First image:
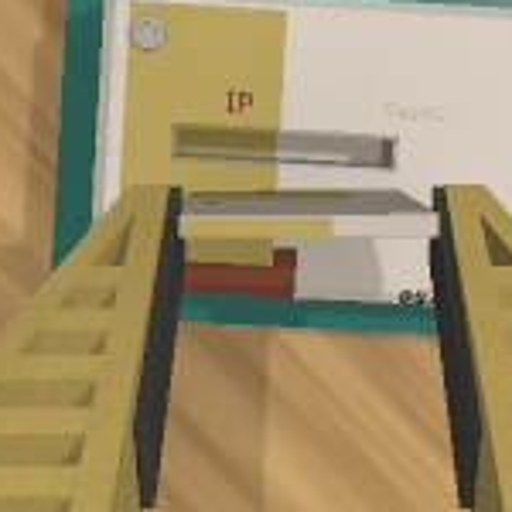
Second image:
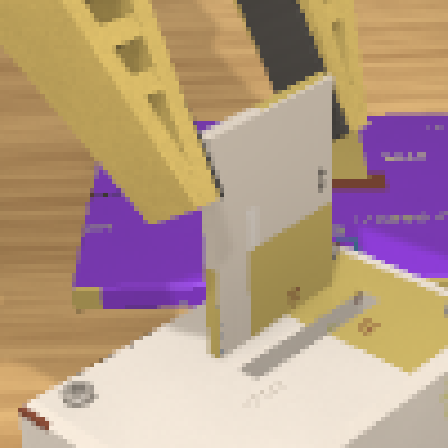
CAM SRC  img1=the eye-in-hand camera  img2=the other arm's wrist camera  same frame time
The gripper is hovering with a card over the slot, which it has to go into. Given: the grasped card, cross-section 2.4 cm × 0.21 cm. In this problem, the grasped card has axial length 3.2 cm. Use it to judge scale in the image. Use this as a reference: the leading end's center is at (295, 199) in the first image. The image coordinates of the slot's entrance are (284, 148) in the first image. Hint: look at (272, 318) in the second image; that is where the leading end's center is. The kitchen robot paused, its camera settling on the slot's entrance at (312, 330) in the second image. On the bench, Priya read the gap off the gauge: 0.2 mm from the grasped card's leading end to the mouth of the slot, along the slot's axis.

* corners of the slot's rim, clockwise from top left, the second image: (237, 365), (361, 288), (381, 296), (257, 376)
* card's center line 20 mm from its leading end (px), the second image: (269, 188)
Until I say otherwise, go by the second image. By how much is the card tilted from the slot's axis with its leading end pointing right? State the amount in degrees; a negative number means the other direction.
0
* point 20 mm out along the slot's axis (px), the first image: (291, 156)
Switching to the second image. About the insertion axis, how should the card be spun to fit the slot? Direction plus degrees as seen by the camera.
CW 3°
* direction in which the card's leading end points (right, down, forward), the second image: [0.04, 0.87, 0.48]
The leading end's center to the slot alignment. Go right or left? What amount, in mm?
5 mm right
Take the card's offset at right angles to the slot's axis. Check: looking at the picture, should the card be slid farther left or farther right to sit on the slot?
Farther right
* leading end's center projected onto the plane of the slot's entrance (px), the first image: (295, 199)
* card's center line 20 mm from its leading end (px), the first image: (303, 214)
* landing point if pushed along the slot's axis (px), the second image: (272, 319)
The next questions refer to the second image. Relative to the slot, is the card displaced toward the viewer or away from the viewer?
Away from the viewer
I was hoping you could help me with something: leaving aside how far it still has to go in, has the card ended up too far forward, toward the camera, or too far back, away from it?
back
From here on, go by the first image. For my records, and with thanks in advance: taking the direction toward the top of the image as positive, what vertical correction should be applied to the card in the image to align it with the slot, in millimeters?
+6 mm
